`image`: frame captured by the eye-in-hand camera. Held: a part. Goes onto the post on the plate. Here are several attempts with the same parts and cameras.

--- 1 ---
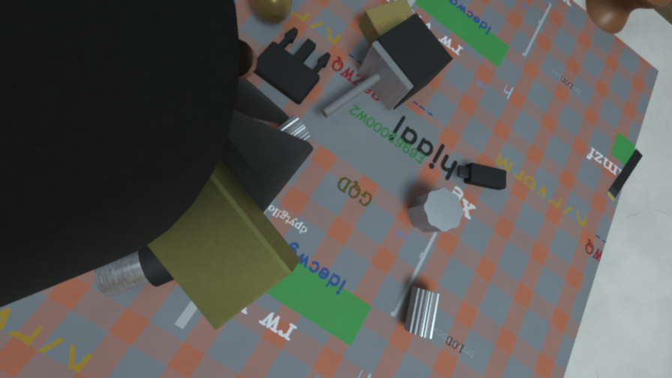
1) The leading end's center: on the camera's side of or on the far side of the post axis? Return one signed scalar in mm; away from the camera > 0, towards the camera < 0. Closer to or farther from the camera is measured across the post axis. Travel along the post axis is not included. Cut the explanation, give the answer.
0.4
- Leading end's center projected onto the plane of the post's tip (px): (322, 112)

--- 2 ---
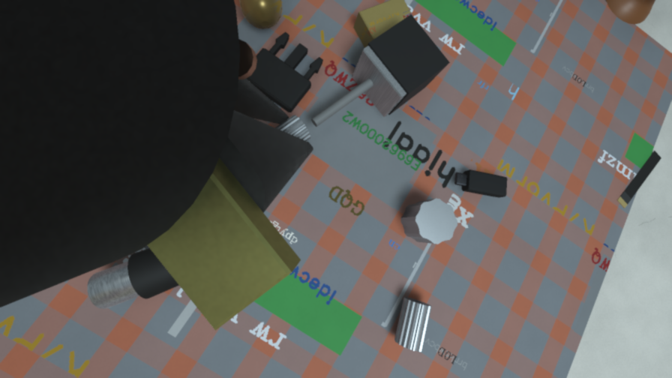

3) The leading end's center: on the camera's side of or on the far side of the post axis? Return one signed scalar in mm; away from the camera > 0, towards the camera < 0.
1.1
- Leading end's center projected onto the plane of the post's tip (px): (311, 120)

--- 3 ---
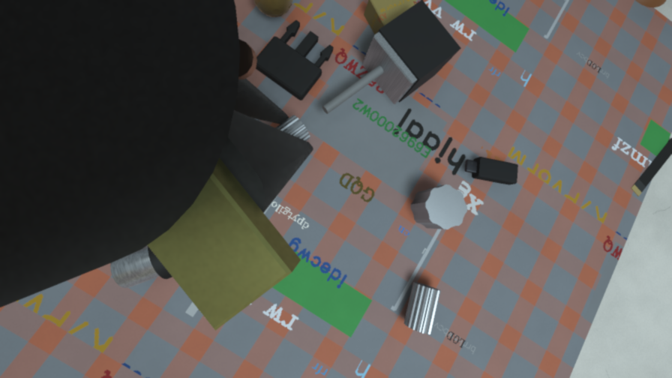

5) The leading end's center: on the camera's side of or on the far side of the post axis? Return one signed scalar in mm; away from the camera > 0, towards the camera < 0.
0.0
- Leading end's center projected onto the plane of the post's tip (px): (325, 109)

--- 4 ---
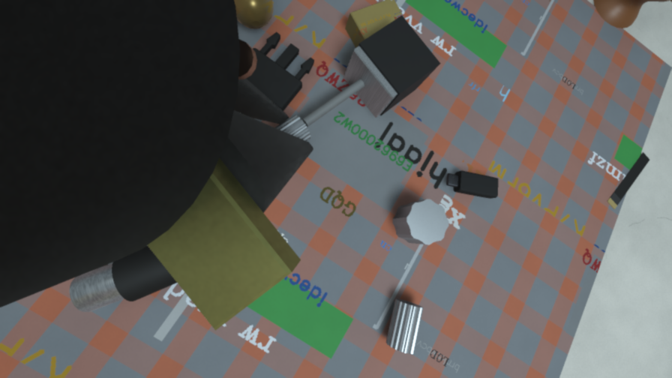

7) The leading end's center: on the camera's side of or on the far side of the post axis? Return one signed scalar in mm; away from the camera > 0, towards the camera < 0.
0.7
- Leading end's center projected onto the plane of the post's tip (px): (305, 124)
